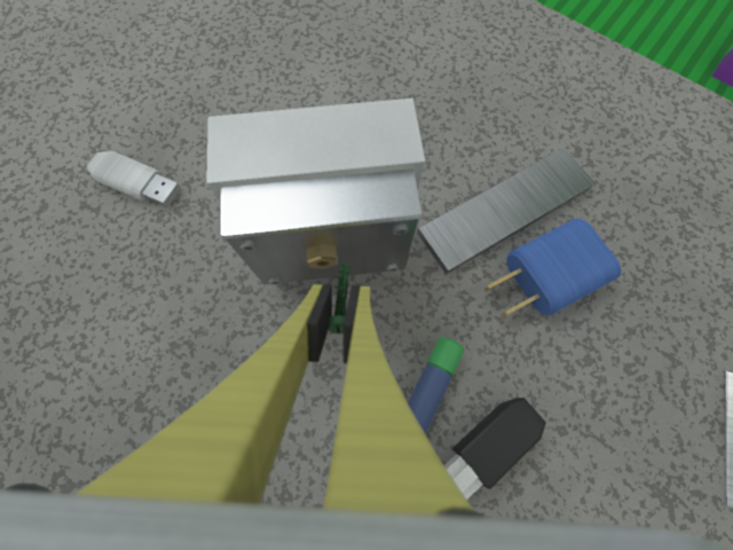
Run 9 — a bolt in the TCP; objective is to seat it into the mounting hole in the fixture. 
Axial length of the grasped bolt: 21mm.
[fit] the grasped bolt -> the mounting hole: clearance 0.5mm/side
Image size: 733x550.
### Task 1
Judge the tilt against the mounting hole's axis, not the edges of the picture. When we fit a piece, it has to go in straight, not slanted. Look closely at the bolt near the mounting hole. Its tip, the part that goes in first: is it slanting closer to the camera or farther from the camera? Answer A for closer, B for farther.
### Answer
B
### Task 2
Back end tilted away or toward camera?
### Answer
toward
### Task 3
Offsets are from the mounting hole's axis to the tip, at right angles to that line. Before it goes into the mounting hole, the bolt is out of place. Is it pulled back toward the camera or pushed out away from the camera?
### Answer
Pulled back
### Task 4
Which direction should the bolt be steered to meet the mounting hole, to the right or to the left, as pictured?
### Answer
It should be steered to the left.
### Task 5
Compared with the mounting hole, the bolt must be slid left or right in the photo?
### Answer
Left
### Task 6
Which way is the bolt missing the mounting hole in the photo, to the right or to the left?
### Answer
It's missing it to the right.
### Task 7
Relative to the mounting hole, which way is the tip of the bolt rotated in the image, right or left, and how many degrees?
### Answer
Right, 10 degrees
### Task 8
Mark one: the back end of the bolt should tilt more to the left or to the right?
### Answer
right
